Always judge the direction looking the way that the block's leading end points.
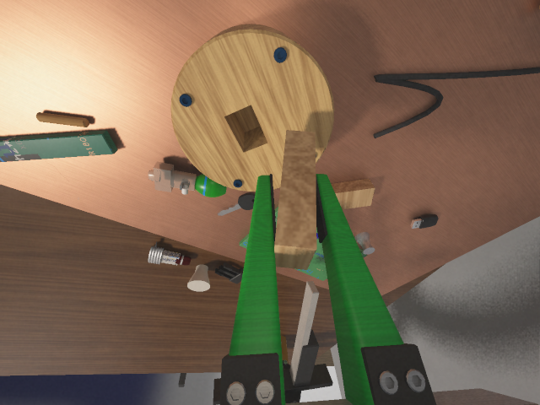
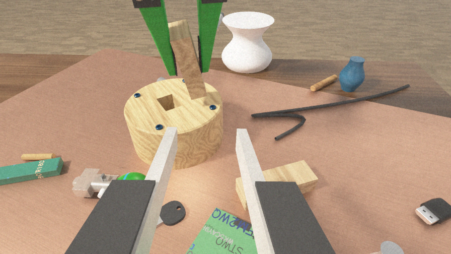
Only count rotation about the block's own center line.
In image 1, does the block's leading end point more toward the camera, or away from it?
away
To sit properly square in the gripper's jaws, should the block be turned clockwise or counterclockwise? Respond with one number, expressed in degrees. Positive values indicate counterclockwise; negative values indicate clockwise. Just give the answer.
-1.1
